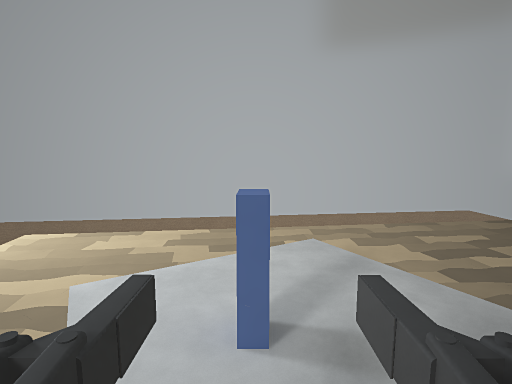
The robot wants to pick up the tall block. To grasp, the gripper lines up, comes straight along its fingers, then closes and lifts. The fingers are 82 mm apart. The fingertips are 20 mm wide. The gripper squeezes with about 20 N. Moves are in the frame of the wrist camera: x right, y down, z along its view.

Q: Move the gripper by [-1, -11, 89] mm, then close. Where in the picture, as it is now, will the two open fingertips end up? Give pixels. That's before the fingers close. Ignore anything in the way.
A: [196, 237] and [311, 237]

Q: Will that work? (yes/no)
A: no
